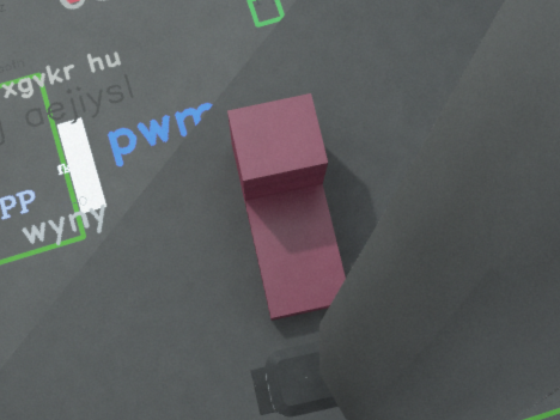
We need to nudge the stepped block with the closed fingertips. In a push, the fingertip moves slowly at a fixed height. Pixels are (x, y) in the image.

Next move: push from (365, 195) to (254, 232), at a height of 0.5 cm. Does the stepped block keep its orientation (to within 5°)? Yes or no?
No
